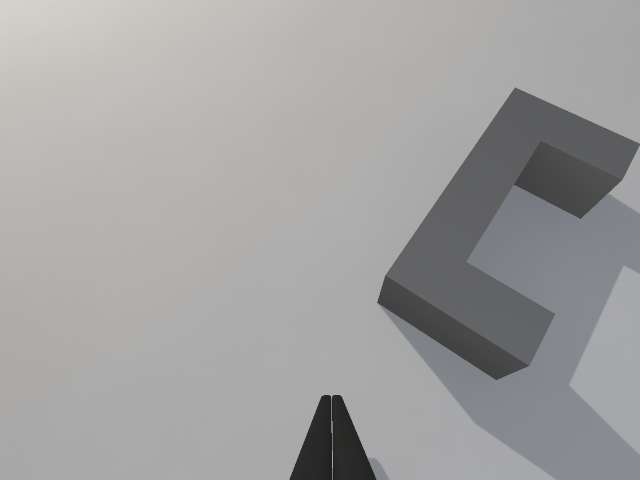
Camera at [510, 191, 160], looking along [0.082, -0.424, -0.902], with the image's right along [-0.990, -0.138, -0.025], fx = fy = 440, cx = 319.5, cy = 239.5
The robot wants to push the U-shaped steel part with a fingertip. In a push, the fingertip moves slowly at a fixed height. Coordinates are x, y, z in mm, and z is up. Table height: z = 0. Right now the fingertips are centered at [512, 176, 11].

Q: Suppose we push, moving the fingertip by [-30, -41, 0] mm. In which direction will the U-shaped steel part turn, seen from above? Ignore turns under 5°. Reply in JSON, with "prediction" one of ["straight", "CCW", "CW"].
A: {"prediction": "straight"}

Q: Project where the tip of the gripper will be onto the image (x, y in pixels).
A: [429, 290]
